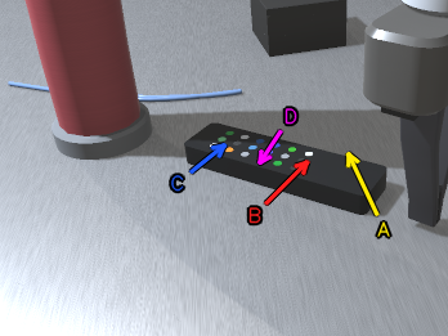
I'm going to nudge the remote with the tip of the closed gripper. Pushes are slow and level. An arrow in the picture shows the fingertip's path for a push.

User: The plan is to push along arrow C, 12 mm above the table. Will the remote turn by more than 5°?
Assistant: Yes.

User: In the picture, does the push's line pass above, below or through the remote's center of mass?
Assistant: Above it

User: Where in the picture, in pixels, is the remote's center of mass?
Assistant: (281, 164)

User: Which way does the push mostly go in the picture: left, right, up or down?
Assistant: right
